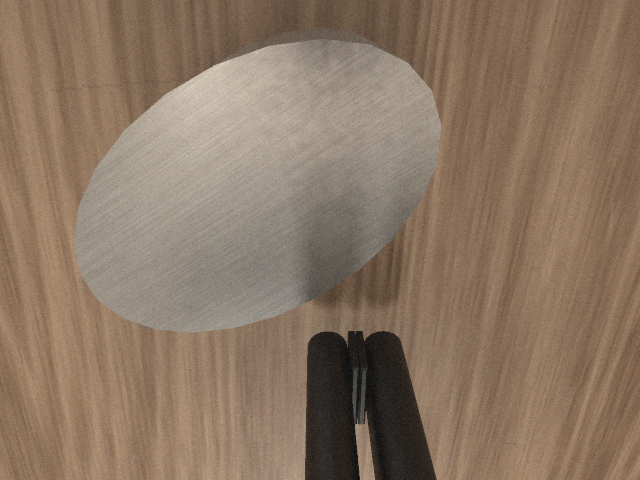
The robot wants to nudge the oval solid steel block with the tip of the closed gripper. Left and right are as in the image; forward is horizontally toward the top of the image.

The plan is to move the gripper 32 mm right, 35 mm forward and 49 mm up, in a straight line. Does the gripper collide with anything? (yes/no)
no

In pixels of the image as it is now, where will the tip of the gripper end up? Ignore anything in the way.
(625, 380)

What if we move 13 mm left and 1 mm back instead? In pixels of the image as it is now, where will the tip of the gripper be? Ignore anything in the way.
(301, 360)

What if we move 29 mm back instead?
(351, 441)
